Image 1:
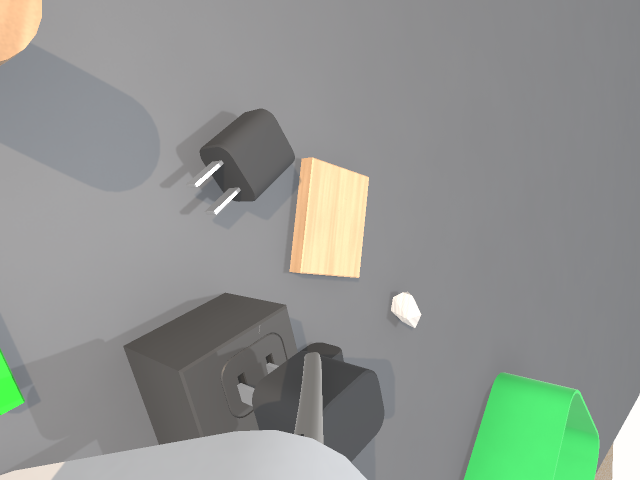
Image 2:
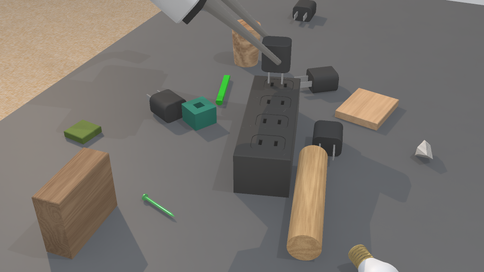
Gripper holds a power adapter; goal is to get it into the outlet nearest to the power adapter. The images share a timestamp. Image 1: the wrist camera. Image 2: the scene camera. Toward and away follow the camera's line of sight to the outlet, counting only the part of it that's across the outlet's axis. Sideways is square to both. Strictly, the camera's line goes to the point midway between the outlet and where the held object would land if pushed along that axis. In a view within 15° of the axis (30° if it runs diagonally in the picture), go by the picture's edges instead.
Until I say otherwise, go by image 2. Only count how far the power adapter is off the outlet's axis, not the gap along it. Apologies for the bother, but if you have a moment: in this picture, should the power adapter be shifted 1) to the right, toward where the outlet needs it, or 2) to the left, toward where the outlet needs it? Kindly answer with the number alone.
1
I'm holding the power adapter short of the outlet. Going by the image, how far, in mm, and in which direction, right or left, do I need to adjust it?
3.3 mm, right
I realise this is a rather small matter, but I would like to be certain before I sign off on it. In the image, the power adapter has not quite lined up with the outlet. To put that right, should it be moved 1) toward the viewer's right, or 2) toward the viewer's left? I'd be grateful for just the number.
1
